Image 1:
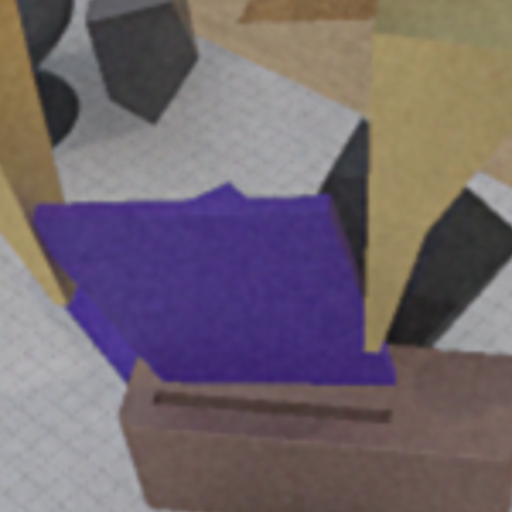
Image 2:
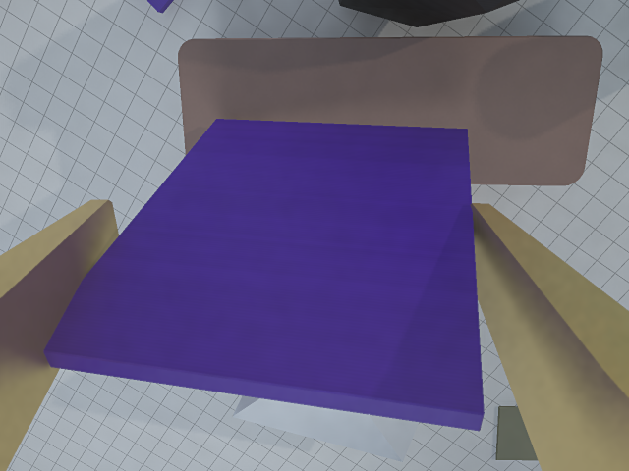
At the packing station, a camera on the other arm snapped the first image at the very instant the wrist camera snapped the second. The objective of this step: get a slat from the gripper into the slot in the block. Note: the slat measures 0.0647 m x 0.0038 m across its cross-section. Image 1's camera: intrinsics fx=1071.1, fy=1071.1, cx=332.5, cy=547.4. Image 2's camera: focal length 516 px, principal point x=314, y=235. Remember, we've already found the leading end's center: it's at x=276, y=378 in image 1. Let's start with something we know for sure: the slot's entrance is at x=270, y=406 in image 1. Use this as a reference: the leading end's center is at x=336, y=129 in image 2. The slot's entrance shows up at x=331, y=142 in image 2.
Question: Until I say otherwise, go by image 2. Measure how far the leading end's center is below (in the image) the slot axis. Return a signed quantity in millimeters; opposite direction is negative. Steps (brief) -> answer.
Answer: Leading end at x=336, y=129, slot at x=331, y=142
Gap along the axis ≈ 7.0 mm
Pushed straight in, it lands at x=337, y=126
Its miss has a component of 15.4 px up in the image
Scale that way ≈ 3.72 px/mm
Offset = 15.4 / 3.72 = 4.1 mm
So: -4.1
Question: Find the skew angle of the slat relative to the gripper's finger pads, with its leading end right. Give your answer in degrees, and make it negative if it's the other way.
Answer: +11
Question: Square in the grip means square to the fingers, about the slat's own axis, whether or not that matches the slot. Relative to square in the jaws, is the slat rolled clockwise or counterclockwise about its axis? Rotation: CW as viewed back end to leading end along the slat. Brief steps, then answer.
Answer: Across its leading end, its midline runs from x=217, y=124 to x=466, y=135
Square in the fingers, that would run from x=216, y=118 to x=465, y=142
So it's rolled about 3° counterclockwise
So: counterclockwise
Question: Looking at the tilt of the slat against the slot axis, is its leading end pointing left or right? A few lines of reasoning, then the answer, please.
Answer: Leading end at x=336, y=129
50 mm back along its center line: x=289, y=250
If it were straight, that would be at x=319, y=165
The difference has a component of 33.3 px left
At about 5.73 px/mm, that's 33.3 / 5.73 = 5.8 mm
Its back end leans asin(5.8 / 50) = 7° that way, so its leading end points right
So: right
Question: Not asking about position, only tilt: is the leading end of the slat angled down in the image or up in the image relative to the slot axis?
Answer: up
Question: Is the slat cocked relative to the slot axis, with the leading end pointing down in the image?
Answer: no
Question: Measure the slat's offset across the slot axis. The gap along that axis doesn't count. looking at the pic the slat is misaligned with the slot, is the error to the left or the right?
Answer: to the right
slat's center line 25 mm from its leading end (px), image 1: x=250, y=335
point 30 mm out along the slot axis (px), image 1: x=258, y=325
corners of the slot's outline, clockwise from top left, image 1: x=155, y=390, x=392, y=410, x=390, y=423, x=151, y=403
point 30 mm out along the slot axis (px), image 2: x=323, y=161
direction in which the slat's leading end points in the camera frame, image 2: [0.20, -0.60, 0.77]
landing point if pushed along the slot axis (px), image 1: x=279, y=396
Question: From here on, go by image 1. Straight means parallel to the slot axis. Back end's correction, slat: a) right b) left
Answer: a
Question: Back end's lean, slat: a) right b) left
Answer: b
